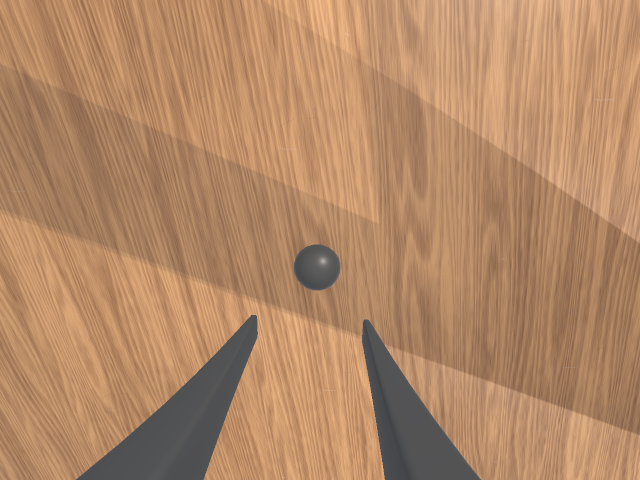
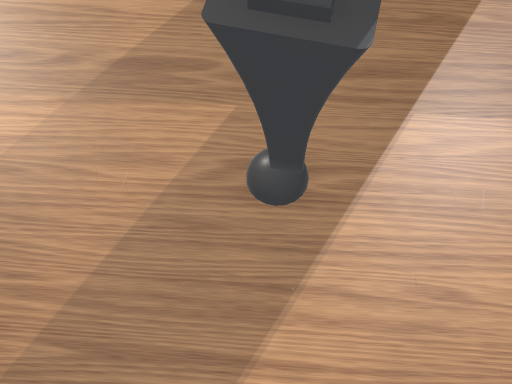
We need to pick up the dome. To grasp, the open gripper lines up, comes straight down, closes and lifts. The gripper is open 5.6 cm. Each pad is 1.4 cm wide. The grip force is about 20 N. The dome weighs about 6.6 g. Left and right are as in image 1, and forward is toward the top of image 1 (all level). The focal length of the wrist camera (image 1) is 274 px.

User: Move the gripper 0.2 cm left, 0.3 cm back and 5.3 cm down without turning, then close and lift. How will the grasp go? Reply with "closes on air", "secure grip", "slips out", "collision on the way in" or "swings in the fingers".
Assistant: slips out
